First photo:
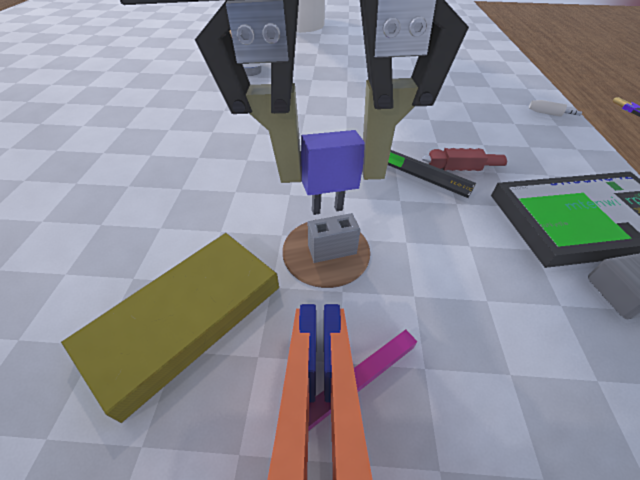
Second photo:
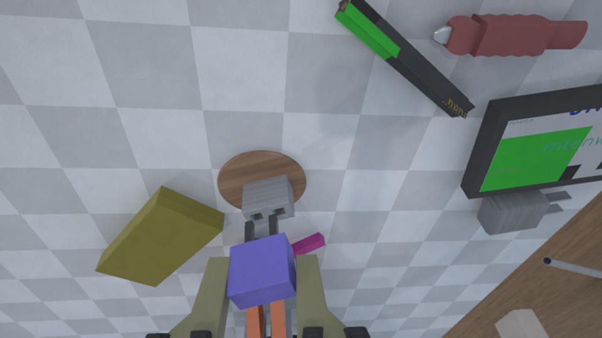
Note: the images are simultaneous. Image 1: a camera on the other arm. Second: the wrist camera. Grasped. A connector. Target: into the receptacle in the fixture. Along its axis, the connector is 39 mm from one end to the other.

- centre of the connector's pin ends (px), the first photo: [327, 210]
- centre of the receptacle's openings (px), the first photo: [333, 224]
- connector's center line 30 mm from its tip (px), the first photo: [331, 158]
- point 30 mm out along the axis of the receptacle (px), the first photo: [336, 177]
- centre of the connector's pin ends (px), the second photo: [261, 220]
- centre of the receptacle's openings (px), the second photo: [268, 215]
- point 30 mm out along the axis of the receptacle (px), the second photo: [269, 269]
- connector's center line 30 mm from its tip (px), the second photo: [263, 275]
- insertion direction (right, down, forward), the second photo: [-0.08, -0.69, 0.72]
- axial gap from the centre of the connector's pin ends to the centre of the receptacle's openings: 6 mm
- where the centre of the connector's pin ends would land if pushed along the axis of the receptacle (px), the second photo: [261, 210]
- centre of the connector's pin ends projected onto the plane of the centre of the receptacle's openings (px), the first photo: [327, 219]
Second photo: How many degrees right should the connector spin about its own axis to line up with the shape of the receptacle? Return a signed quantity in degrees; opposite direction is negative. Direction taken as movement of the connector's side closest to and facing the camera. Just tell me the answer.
+1
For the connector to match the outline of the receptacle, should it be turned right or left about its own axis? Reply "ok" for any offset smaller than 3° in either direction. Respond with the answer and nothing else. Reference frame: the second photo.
ok
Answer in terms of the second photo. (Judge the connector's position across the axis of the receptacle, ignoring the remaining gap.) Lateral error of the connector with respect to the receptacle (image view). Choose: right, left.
Left
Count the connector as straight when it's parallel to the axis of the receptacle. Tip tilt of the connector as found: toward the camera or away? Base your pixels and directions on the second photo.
As found, the tip is tilted 3° away from the camera.
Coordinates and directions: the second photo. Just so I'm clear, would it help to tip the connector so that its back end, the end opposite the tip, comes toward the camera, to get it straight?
No
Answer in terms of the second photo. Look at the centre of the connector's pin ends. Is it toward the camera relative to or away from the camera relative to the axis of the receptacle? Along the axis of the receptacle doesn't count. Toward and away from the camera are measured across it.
toward
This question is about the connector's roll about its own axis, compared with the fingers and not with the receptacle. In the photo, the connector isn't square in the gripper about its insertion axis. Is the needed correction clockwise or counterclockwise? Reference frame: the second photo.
Clockwise
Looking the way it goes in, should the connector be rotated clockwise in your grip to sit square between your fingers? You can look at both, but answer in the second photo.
Yes
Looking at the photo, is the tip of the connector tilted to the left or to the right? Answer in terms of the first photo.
To the left.
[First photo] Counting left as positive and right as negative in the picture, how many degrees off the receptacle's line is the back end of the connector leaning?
-2°
